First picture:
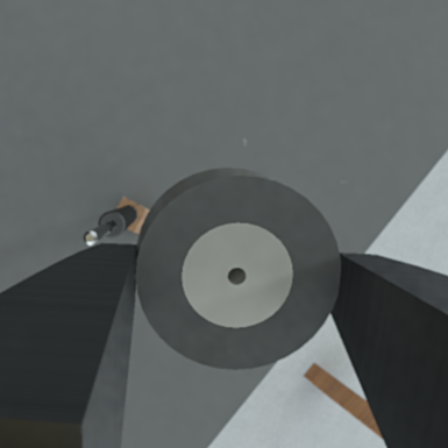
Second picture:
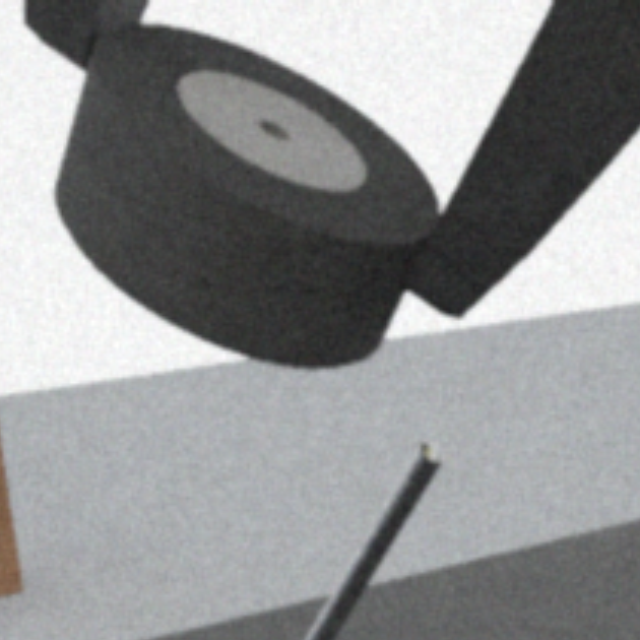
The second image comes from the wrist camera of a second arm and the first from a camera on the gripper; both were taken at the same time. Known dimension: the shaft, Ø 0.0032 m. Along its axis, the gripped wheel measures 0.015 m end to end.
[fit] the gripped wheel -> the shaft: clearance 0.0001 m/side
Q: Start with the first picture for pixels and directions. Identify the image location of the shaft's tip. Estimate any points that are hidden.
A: (89, 238)
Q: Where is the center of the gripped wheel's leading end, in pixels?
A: (224, 255)
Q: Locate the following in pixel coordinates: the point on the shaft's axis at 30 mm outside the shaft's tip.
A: (66, 252)
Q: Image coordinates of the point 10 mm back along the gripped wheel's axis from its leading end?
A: (232, 268)
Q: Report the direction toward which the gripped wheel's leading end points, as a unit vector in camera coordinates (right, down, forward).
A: [0.07, -0.20, 0.98]
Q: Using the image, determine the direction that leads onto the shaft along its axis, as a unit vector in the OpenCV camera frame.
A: [0.12, -0.05, 0.99]
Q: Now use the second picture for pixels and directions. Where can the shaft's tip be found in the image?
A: (435, 446)
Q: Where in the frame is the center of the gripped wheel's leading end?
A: (224, 263)
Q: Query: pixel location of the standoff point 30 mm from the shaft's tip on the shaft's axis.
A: (571, 219)
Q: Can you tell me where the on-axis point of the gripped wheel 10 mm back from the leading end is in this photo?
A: (257, 176)
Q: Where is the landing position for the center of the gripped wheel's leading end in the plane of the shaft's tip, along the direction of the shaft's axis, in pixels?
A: (215, 285)
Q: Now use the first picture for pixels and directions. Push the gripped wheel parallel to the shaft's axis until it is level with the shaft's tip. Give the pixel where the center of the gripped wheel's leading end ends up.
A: (222, 253)
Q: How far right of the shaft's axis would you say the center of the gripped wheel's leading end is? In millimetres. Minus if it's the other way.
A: 29.2
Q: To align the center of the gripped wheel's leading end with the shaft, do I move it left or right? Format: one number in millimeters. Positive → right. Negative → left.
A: -29.2
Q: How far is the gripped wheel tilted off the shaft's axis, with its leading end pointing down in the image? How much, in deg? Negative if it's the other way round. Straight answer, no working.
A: -9
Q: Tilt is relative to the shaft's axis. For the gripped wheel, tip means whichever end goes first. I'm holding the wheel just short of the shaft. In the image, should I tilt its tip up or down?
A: Down
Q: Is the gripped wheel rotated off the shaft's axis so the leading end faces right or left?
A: left
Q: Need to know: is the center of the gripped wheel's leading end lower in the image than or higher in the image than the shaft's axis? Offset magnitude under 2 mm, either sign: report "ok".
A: lower
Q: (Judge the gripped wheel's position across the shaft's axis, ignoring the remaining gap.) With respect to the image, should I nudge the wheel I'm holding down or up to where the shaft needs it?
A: up
